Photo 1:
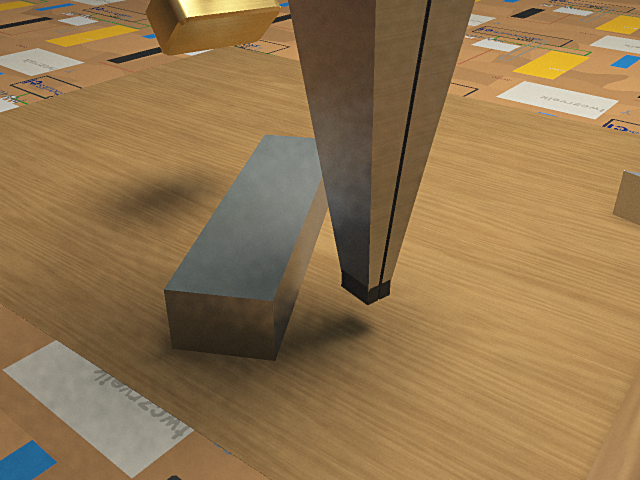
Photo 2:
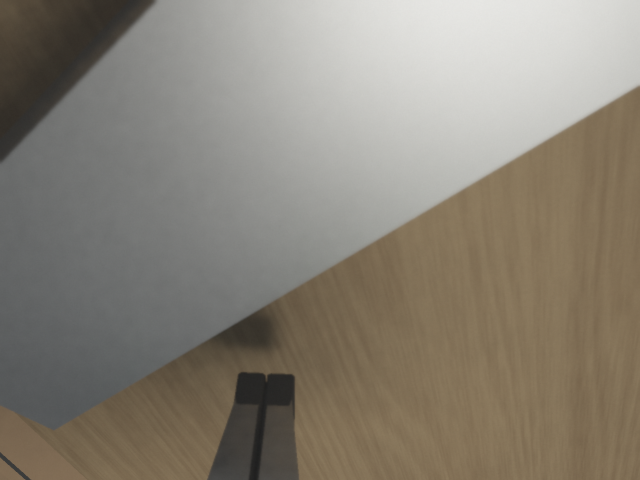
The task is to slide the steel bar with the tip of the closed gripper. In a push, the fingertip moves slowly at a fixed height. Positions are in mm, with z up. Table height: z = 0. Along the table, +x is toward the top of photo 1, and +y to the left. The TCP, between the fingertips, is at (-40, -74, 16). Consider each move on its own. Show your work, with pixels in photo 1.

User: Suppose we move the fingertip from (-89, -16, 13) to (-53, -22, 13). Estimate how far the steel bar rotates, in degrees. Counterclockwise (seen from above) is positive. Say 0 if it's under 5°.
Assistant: Center of mass: (268, 225)
Path: (194, 383) to (227, 316)
The line of the push goes through the center of mass.
That leaves almost no lever to turn it.
Answer: 0

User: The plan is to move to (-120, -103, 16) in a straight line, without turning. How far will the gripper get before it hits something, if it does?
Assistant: Path of the gripper's tip: (365, 291) to (481, 451)
Height above the table: 16 mm to 16 mm
Nothing is in the way.
Answer: All the way

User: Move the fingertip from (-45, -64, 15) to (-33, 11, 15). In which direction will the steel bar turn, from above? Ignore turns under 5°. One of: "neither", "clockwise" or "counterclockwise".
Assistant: Center of mass: (268, 225)
Path: (337, 300) to (151, 281)
Looking along the push, its line passes 54 mm left of the center of mass.
Pushing on the left turns it clockwise.
Answer: clockwise

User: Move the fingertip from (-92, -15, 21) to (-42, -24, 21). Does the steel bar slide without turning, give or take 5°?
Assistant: Center of mass: (268, 225)
Path: (188, 371) to (234, 281)
The line of the push goes through the center of mass.
That leaves almost no lever to turn it.
Answer: Yes.

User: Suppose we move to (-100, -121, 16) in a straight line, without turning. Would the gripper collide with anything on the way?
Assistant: Path of the gripper's tip: (365, 291) to (526, 403)
Height above the table: 16 mm to 16 mm
Nothing is in the way.
Answer: No.
